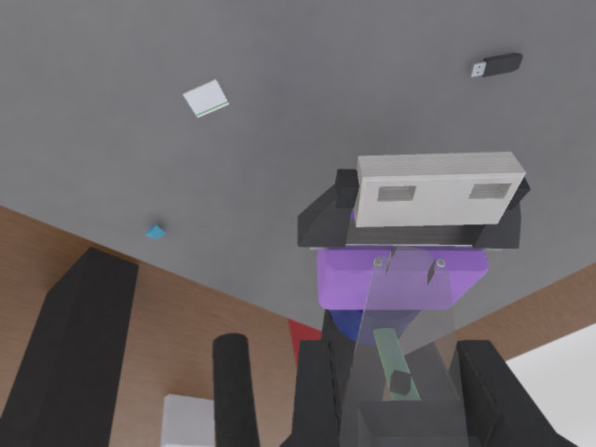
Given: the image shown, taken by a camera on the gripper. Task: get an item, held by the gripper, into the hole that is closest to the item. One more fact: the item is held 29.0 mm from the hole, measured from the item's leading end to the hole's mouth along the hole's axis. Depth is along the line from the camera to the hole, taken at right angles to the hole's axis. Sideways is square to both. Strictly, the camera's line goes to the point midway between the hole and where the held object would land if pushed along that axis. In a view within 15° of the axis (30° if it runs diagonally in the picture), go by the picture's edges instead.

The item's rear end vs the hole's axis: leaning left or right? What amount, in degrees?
15 degrees left
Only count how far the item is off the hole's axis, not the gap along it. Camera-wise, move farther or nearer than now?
Nearer
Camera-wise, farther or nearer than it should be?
Farther
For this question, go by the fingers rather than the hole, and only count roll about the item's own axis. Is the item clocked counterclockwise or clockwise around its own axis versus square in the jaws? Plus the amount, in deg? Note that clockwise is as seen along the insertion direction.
0 degrees
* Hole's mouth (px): [396, 194]
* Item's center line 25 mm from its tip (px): [406, 311]
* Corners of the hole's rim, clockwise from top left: [379, 187], [416, 186], [412, 201], [376, 202]
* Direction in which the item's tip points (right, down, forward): [0.25, -0.75, 0.62]
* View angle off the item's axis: 53 degrees
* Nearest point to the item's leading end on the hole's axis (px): [411, 246]
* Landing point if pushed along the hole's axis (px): [395, 199]
